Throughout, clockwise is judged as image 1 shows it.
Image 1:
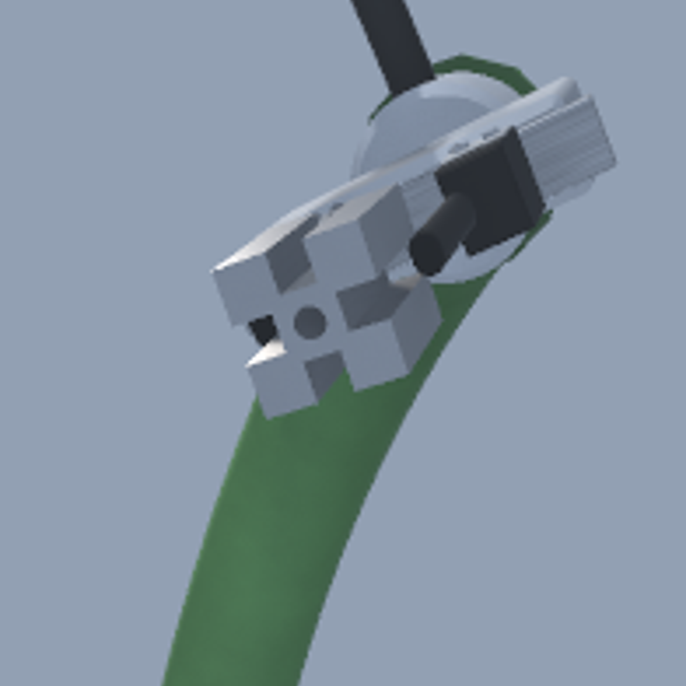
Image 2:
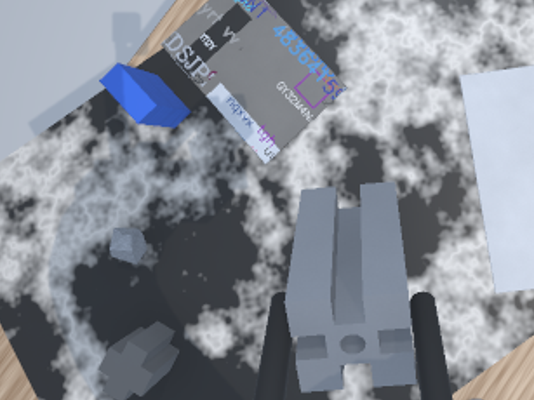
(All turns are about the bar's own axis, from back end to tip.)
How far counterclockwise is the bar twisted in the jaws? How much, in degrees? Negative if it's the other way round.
-6
